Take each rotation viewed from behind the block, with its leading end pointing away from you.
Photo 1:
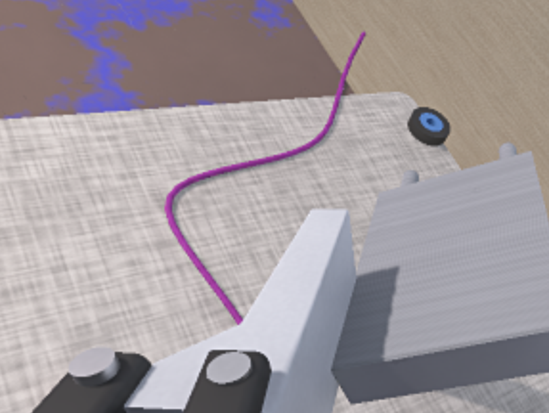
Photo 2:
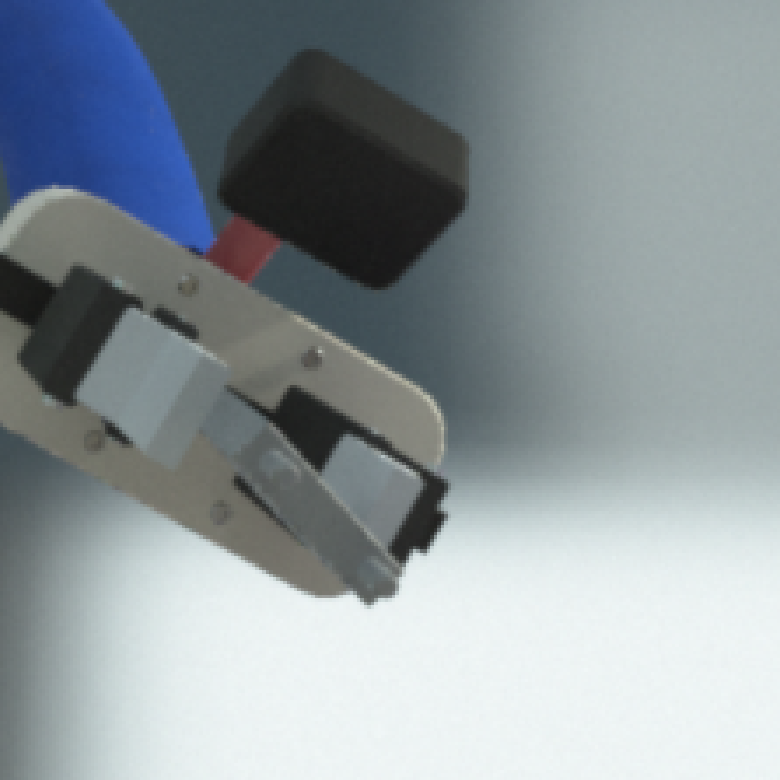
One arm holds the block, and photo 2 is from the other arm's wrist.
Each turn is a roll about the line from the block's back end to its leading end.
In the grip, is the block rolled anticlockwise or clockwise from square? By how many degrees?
17° anticlockwise
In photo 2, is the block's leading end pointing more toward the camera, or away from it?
Toward
